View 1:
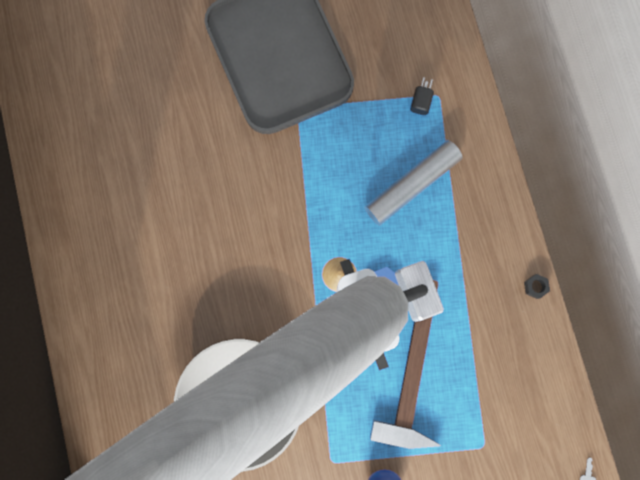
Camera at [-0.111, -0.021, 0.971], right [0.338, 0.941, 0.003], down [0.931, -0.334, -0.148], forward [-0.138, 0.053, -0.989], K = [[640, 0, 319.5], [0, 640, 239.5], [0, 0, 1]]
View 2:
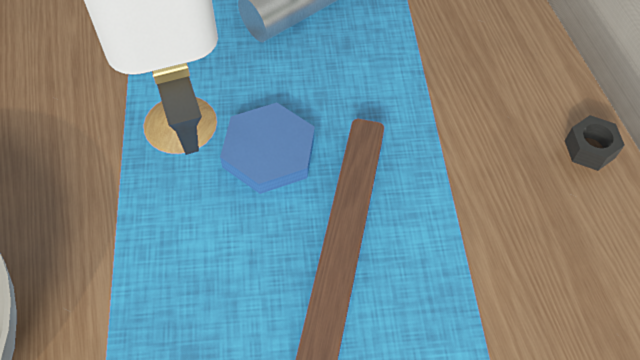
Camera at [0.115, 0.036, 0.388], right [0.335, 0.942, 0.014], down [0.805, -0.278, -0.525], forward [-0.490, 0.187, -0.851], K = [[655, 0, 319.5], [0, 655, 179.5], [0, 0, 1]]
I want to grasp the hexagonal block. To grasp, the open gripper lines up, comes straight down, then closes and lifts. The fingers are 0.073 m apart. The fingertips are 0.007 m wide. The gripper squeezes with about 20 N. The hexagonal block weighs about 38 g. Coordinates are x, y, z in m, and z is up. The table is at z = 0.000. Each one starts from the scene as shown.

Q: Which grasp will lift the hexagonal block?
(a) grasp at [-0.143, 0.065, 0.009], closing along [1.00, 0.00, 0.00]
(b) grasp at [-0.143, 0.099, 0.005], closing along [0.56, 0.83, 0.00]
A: (b)

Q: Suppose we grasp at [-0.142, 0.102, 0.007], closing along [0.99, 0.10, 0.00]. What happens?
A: It's held firmly, and lifts cleanly.

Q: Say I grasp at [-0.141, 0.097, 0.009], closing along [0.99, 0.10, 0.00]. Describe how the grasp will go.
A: It's held firmly, and lifts cleanly.
